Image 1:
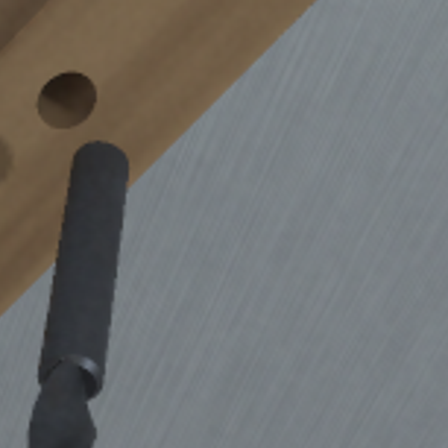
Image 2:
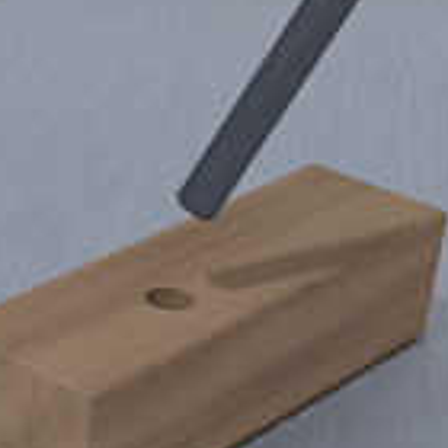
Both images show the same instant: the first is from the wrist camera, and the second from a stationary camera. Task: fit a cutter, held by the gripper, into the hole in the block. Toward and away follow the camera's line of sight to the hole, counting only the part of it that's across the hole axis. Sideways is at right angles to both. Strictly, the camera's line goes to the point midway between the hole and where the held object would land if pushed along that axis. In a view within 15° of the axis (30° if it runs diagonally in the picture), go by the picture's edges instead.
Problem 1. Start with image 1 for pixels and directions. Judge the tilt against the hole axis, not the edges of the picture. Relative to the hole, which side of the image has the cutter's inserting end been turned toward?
Right
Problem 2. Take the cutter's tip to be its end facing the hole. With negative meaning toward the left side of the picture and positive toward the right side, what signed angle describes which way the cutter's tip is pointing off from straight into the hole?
+23.6°
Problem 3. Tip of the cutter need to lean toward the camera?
Yes
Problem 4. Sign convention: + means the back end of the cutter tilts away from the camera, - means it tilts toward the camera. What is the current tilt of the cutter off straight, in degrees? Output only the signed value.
-12.5
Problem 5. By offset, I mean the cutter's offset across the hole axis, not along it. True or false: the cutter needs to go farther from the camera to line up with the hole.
True
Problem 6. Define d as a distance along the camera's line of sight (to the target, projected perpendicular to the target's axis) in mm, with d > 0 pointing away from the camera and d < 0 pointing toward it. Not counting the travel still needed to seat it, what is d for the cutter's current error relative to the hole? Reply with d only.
-1.2
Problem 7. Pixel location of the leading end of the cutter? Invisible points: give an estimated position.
(101, 162)
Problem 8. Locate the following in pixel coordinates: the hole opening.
(67, 100)
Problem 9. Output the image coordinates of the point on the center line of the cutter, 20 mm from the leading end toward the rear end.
(84, 281)
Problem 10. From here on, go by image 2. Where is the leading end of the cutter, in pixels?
(193, 210)
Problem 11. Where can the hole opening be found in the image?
(170, 299)
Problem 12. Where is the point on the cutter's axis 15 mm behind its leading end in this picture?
(255, 114)
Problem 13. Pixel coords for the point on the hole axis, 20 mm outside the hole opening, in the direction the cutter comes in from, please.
(188, 163)
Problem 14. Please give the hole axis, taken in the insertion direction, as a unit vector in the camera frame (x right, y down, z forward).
[-0.04, 0.87, 0.48]
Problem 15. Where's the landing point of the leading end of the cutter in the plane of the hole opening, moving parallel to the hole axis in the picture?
(180, 301)
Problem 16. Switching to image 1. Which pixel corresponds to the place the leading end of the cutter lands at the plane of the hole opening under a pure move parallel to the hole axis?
(55, 98)
